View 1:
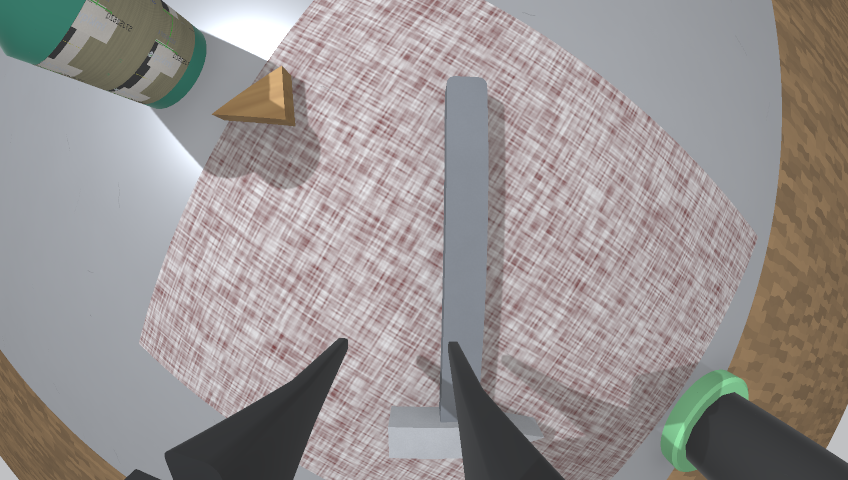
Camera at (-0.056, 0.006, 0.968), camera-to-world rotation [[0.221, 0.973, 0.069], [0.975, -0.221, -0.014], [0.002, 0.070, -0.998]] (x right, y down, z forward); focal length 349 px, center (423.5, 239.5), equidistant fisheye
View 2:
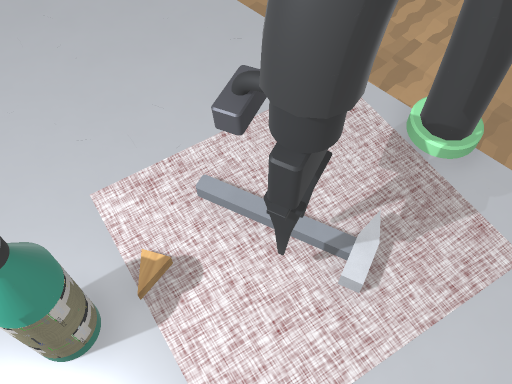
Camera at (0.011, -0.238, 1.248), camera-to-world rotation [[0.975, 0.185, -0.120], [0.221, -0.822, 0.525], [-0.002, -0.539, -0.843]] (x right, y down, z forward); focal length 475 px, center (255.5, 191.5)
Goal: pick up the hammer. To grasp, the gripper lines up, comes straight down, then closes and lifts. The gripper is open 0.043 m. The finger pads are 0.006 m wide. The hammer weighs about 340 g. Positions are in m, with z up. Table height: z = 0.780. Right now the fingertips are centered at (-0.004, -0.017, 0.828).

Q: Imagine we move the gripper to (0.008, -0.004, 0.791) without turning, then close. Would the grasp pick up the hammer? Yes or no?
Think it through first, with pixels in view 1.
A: Open fingertips: (392, 335) and (472, 336)
Their height above the table: 0.011 m
Way in: a finger hits the hammer at (475, 336).
Answer: No

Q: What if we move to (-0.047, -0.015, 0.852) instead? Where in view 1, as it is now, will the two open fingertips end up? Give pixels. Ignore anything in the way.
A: (307, 251) and (432, 254)

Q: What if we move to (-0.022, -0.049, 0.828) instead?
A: (273, 318) and (366, 324)

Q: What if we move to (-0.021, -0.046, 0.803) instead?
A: (297, 305) and (380, 309)

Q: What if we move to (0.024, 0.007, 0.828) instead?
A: (417, 391) and (512, 389)

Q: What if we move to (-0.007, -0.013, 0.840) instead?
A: (350, 345) and (460, 348)
